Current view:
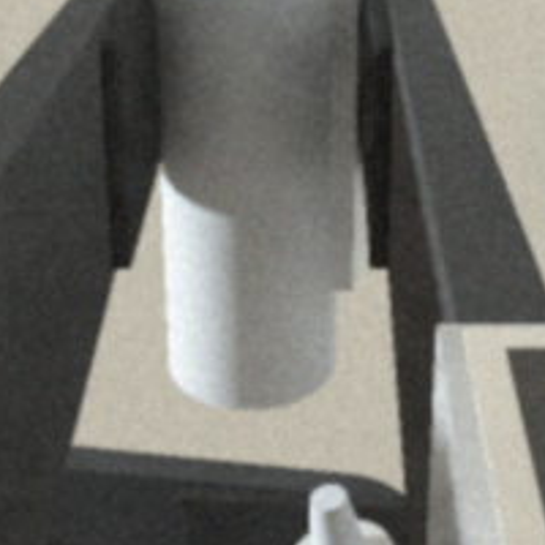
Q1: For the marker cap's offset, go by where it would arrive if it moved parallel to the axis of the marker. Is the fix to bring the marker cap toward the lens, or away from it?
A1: Toward the lens, 5 mm.
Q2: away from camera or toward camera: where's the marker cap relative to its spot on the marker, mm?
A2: away from camera, 5 mm
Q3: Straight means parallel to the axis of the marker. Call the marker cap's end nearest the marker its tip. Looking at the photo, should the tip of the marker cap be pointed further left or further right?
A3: It should be pointed further right.
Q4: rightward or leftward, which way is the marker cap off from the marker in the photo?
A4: leftward
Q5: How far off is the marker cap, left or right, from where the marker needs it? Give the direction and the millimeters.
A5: 4 mm left
